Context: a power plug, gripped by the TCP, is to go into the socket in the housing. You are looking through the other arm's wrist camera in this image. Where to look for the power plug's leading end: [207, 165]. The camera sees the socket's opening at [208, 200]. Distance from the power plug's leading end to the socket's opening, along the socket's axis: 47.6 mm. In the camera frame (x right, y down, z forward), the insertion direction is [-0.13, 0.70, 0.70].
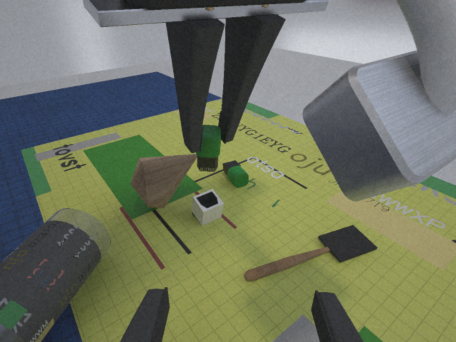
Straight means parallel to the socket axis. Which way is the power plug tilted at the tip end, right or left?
Right
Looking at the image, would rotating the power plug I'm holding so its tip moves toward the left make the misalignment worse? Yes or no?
No
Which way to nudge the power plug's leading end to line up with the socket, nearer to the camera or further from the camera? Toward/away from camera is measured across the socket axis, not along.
Further
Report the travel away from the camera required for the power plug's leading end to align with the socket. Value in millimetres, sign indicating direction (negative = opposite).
3.3
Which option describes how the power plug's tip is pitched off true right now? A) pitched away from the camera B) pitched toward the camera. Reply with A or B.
B
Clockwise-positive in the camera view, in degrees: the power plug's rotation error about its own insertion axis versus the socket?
32°
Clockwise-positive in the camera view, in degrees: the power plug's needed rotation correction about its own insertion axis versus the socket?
-32°
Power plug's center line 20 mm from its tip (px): [208, 145]
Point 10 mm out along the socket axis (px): [209, 193]
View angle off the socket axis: 40 degrees
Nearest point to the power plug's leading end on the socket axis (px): [212, 163]
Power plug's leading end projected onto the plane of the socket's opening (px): [203, 202]
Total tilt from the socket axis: 6 degrees
